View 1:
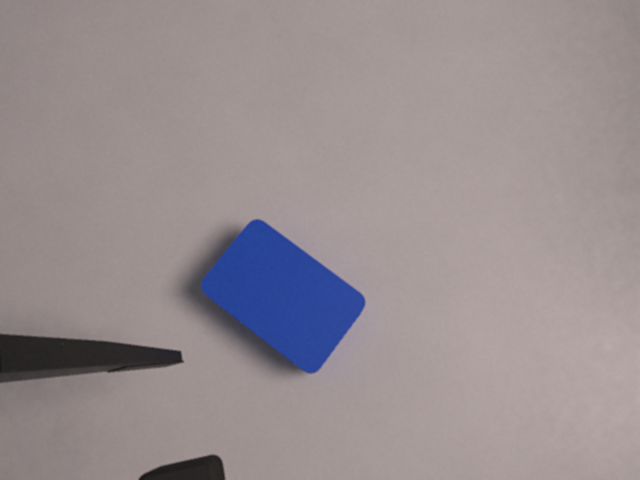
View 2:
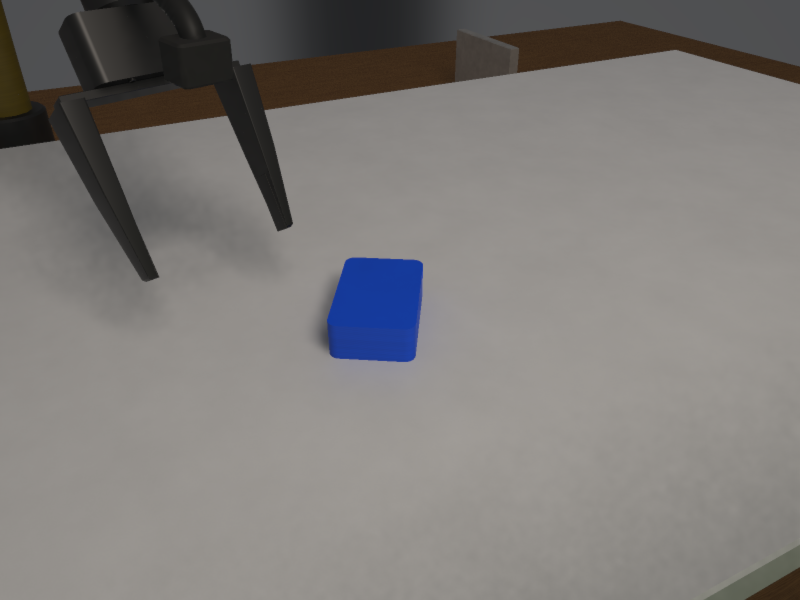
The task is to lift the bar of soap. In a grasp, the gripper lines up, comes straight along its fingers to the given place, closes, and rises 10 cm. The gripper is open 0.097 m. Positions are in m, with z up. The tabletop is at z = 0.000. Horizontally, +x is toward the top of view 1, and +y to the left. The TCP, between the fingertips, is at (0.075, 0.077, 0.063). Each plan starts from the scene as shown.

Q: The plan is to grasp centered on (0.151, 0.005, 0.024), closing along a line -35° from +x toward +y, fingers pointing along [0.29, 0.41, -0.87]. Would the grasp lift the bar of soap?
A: Yes.

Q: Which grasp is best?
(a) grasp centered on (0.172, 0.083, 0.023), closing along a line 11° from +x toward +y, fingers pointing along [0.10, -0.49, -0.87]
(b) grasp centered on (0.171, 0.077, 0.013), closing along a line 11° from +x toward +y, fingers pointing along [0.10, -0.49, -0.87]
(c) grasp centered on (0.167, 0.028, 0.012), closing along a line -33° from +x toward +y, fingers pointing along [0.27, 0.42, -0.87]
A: (c)

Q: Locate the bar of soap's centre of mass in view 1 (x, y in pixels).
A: (284, 296)

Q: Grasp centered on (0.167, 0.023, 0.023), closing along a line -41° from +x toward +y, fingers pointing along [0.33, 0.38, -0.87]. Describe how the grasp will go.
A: It's held firmly, and lifts cleanly.

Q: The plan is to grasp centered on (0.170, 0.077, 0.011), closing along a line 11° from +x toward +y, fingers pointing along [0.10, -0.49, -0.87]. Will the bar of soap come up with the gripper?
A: No

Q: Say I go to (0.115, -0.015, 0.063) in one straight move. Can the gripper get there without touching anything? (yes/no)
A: yes

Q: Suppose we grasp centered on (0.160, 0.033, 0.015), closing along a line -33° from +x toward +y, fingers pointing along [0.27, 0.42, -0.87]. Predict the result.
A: It's held firmly, and lifts cleanly.

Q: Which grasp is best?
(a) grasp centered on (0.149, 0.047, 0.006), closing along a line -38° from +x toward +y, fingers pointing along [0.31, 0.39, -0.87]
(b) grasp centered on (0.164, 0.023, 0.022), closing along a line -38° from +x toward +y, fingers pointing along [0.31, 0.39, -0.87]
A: (b)

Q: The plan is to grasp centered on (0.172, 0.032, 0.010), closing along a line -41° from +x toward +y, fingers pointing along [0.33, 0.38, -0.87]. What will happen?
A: It's held firmly, and lifts cleanly.
